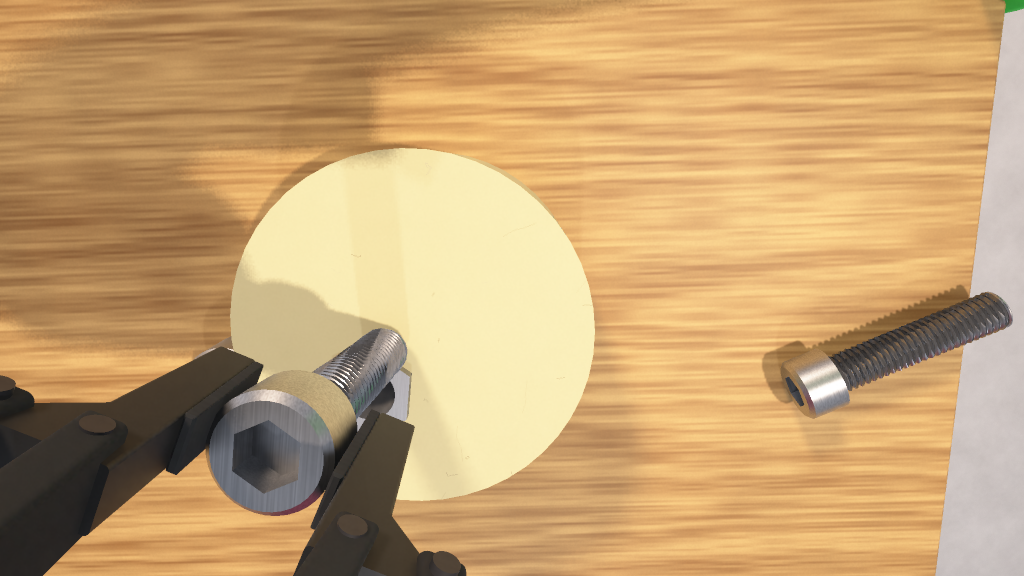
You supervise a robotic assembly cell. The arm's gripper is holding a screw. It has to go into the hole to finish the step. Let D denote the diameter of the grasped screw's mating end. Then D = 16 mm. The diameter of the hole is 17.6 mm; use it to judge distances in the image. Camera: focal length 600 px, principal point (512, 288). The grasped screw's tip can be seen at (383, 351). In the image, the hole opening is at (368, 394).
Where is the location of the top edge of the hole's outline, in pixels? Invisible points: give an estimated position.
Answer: (367, 369)

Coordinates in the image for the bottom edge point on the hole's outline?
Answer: (369, 419)

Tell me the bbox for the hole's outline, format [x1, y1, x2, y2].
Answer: [341, 369, 394, 419]

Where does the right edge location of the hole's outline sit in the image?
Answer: (394, 394)

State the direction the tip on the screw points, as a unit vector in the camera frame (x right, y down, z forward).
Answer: [0.05, -0.13, 0.99]

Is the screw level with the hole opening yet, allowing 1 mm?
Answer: yes

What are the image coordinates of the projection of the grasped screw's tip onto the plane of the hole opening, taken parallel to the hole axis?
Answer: (384, 350)

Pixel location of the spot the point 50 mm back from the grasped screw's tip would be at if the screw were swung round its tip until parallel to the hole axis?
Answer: (337, 414)

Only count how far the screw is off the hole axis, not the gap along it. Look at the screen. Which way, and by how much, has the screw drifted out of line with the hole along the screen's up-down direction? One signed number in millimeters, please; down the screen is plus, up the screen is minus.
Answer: -15 mm

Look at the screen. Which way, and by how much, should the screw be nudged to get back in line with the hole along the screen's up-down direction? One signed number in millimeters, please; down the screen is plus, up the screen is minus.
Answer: +15 mm

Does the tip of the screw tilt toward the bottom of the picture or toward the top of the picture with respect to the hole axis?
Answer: down

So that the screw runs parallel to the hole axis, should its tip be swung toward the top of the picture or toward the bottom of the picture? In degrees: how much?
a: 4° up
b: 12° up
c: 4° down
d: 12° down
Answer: a
